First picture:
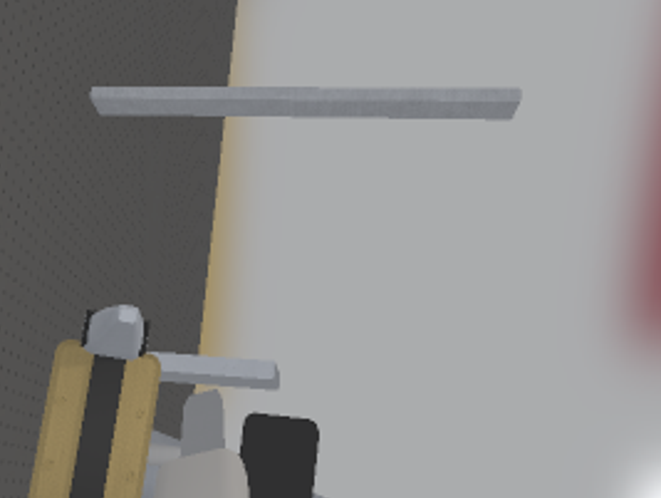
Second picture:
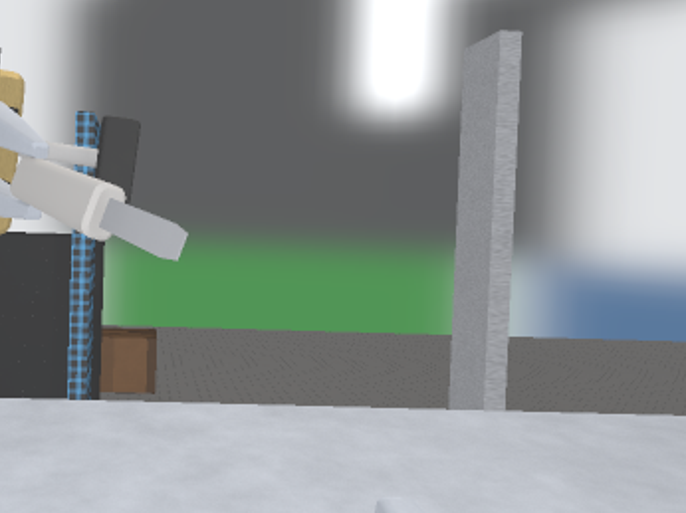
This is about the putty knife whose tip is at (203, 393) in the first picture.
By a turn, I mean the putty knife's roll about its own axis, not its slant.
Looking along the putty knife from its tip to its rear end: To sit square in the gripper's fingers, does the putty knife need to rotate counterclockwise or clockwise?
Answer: Counterclockwise
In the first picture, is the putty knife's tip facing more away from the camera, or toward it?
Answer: Away
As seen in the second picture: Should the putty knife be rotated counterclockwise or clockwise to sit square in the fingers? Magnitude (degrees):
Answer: Counterclockwise, 16°
